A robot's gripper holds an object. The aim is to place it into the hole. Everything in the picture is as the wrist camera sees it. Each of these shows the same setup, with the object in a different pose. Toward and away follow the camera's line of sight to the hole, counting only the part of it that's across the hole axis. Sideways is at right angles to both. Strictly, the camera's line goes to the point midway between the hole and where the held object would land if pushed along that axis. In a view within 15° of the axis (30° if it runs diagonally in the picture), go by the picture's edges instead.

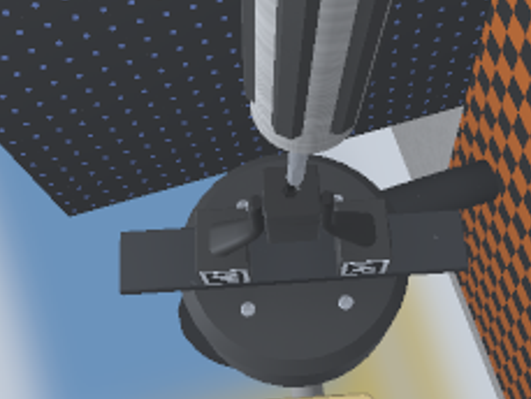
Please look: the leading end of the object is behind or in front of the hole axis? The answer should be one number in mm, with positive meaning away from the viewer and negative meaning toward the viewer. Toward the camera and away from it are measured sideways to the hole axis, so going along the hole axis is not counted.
-8.1
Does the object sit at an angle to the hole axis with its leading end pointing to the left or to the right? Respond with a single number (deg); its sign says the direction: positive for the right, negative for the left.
-4
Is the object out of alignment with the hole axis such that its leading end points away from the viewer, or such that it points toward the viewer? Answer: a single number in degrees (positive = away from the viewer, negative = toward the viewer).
0
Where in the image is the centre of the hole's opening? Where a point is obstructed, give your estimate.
(291,190)
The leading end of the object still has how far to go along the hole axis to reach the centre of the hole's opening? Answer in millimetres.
27.2 mm

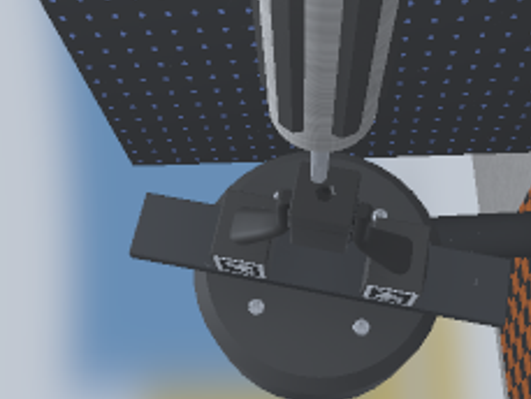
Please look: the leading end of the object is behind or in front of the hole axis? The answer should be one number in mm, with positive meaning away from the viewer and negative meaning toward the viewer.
0.5
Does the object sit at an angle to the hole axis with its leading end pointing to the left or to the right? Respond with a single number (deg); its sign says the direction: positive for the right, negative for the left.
0
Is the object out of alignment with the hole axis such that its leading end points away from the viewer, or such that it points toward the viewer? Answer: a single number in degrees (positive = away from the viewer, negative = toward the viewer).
0
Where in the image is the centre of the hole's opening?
(325,193)
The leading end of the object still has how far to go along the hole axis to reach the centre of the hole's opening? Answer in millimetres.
8.6 mm

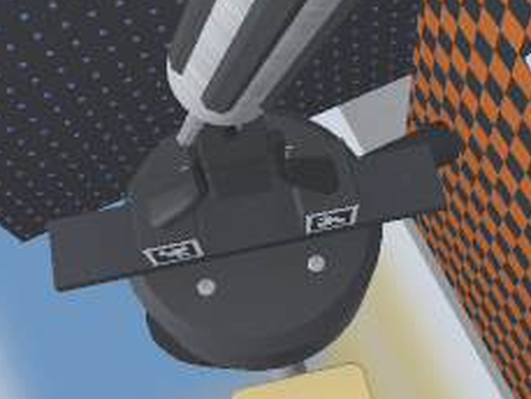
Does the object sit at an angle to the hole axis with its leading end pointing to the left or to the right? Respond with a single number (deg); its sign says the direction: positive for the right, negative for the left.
-18
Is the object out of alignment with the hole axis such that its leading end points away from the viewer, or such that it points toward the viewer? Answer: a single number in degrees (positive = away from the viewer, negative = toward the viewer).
11
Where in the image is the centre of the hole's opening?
(231,130)
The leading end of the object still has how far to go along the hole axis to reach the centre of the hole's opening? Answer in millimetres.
0.7 mm

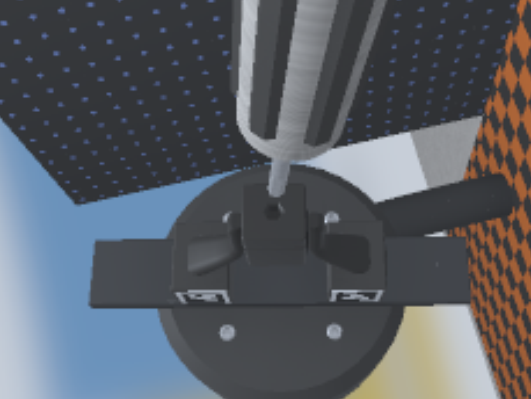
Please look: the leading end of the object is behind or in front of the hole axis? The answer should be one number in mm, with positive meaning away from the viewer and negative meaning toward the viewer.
1.0
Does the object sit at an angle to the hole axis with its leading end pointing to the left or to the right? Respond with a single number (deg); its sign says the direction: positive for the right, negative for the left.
-7
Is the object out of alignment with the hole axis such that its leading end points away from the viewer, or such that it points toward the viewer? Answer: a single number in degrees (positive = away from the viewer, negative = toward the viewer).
-2
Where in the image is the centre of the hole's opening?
(273,211)
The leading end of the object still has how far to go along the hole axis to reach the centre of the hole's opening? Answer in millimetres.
10.8 mm

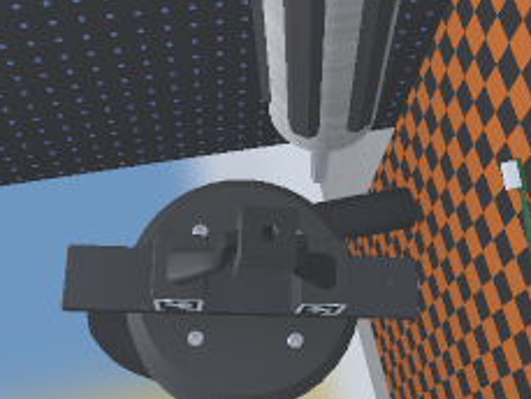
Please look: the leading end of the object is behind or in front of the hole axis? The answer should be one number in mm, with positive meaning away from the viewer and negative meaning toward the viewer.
7.2
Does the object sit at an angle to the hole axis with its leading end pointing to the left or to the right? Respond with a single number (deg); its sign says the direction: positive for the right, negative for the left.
9
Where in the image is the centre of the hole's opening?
(269,232)
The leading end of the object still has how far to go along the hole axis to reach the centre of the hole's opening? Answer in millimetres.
29.1 mm

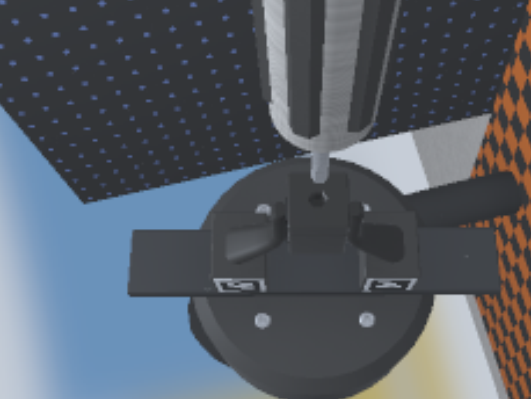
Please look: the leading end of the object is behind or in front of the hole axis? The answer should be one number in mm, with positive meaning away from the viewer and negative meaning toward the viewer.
0.1
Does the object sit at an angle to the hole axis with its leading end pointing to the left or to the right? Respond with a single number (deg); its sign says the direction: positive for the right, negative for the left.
0
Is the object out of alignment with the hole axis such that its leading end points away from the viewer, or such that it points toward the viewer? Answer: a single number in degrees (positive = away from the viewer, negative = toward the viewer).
0
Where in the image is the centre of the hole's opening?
(318,199)
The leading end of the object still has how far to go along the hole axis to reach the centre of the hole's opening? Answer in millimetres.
14.1 mm

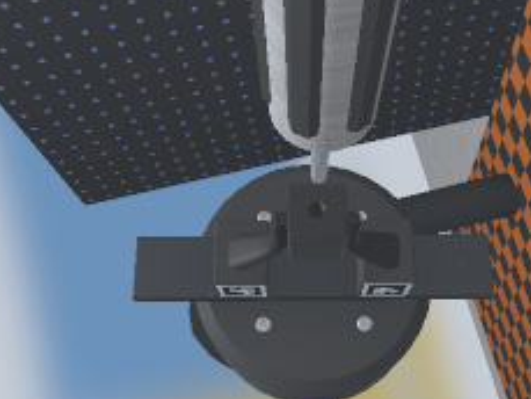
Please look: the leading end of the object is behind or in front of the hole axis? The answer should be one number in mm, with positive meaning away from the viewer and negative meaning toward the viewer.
0.0
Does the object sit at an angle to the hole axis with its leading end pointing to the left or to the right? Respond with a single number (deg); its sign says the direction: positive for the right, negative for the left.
0
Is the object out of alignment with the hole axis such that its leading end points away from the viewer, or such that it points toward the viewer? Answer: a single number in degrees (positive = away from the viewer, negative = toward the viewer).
0
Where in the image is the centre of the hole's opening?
(316,209)
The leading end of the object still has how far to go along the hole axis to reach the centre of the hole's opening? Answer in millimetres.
22.1 mm
